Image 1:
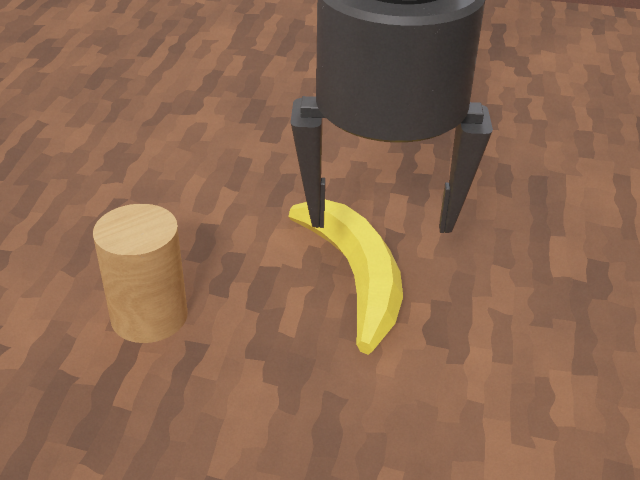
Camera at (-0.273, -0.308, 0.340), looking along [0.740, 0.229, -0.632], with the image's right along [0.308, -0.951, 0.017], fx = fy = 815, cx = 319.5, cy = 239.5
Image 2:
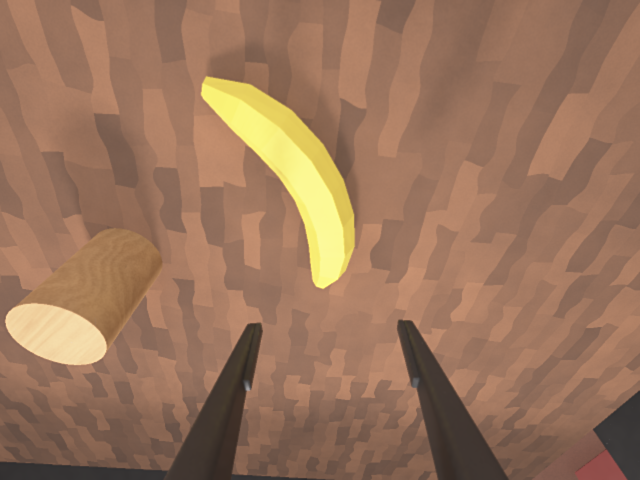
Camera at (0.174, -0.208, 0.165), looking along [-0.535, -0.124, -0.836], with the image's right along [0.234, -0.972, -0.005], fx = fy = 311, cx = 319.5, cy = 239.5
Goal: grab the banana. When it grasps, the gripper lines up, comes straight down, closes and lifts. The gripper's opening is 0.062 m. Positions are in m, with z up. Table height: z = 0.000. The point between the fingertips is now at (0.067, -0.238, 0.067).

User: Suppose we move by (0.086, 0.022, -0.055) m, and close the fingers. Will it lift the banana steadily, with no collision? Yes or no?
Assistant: No

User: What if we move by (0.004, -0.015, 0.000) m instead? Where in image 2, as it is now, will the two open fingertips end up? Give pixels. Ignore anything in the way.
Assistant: (296, 325) and (431, 322)

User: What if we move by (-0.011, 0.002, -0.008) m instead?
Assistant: (258, 329) and (382, 326)
